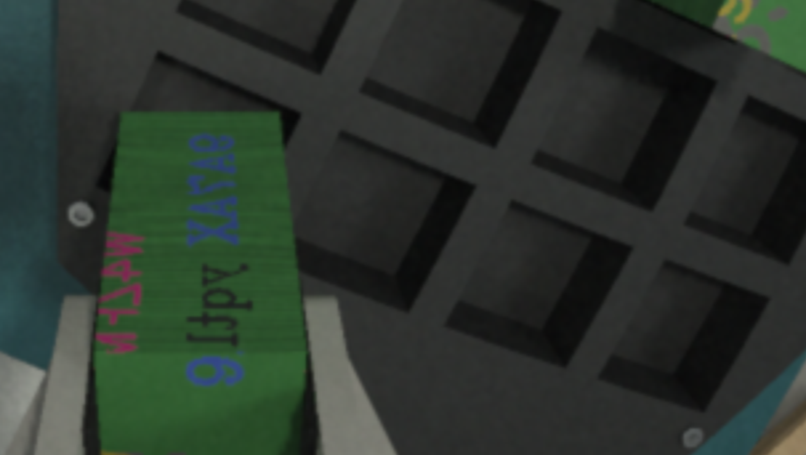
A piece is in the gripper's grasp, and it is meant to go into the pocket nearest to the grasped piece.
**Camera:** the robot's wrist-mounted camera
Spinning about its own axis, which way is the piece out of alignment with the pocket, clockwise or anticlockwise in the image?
It's out anticlockwise.
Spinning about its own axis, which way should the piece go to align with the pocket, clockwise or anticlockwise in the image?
It should go clockwise.
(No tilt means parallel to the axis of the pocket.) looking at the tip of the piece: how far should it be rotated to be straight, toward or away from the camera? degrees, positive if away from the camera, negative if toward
+16°
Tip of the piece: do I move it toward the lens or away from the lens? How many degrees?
Away from the lens, 16°
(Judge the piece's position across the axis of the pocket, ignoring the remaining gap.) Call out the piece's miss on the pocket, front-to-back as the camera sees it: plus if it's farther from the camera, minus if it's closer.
+2.2 mm
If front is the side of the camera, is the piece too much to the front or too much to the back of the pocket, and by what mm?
Too much to the back, 2.2 mm.
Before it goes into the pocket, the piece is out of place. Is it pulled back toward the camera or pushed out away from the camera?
Pushed out
